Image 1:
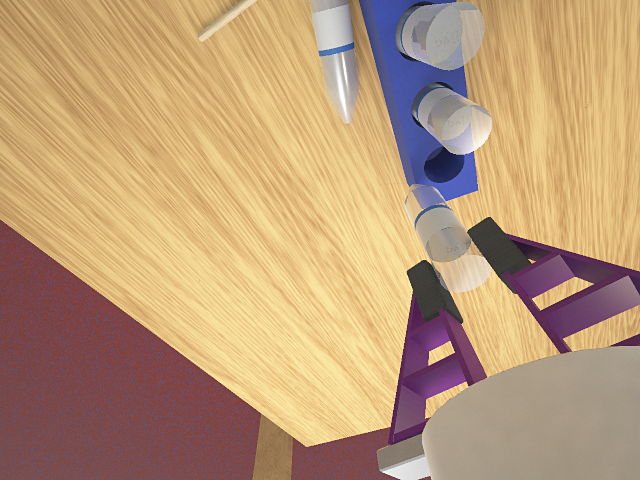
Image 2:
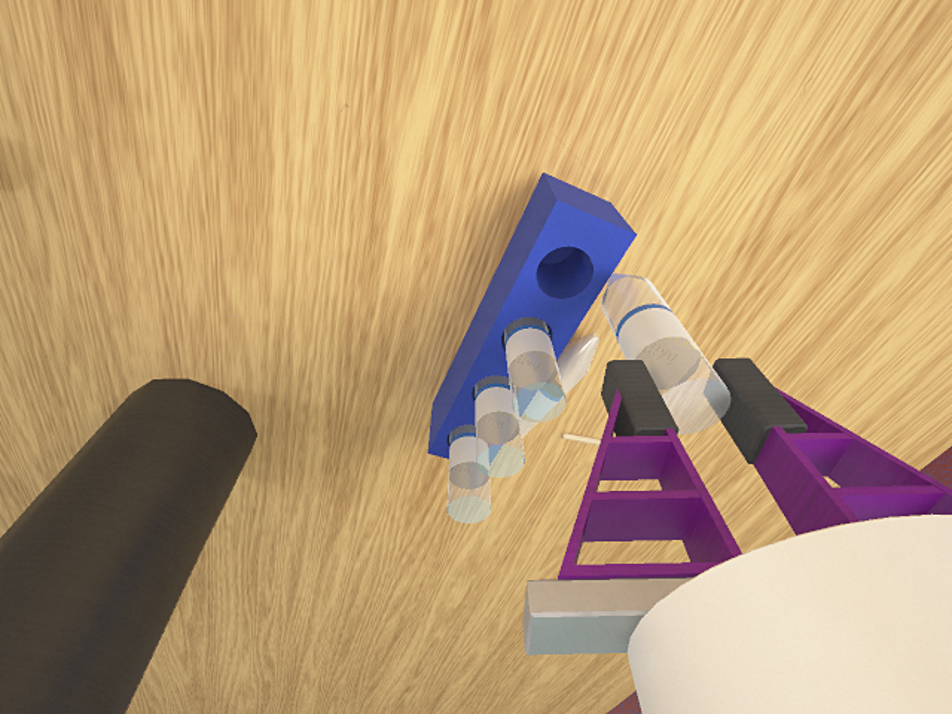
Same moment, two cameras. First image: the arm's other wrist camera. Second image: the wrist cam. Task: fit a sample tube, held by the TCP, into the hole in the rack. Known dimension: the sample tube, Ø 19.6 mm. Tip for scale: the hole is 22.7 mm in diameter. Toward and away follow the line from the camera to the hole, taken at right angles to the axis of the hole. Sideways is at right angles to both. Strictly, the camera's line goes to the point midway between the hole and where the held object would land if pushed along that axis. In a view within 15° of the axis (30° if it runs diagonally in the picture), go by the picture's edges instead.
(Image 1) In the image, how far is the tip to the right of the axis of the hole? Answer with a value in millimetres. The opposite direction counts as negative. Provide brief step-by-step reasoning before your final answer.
Tip at (414, 187), hole at (444, 164)
Gap along the axis ≈ 1.8 mm
Pushed straight in, it lands at (413, 186)
Its miss has a component of 37.5 px to the left
Scale that way ≈ 1.85 px/mm
Offset = 37.5 / 1.85 = 20.3 mm
=> -20.3
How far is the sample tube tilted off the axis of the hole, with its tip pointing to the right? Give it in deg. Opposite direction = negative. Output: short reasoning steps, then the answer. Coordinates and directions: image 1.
Tip at (414, 187)
50 mm back along its center line: (442, 236)
If it were straight, that would be at (442, 236)
The difference has a component of 0.0 px to the right
At about 2.3 px/mm, that's 0.0 / 2.3 = 0.0 mm
Its rear end leans asin(0.0 / 50) = 0° that way
=> 0
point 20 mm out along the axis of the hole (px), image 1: (457, 179)
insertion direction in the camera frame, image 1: [-0.01, -0.58, 0.81]
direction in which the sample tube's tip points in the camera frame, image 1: [-0.01, -0.58, 0.81]
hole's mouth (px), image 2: (564, 273)
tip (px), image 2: (615, 278)
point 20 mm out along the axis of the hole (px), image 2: (574, 297)
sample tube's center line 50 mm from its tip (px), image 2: (658, 350)
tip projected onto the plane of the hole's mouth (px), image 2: (614, 276)
